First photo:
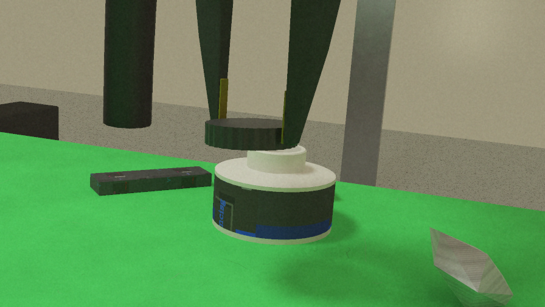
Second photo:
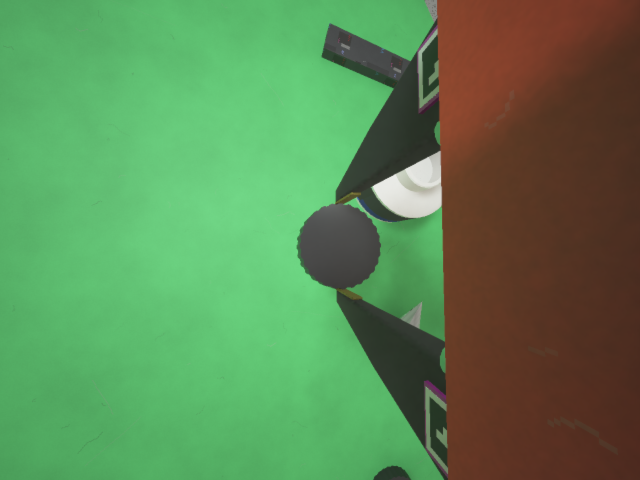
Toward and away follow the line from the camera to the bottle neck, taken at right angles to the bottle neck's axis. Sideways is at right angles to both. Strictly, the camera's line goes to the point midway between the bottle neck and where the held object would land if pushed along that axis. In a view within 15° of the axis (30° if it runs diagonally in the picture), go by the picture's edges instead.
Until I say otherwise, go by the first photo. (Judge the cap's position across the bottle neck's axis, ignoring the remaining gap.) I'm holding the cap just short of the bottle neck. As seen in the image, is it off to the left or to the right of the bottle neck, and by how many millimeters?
To the left, 17.0 mm

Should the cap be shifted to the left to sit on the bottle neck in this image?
No

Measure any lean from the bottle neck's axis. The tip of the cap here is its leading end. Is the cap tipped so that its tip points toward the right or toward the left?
Its tip points toward the right.

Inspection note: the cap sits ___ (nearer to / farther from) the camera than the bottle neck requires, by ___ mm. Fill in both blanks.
Nearer to, 117.7 mm

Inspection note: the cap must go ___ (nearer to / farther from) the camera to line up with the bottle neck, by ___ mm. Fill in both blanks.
Farther from, 117.7 mm

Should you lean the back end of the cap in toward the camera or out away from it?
toward

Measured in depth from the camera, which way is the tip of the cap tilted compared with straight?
Toward the camera

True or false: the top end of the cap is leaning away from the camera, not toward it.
True
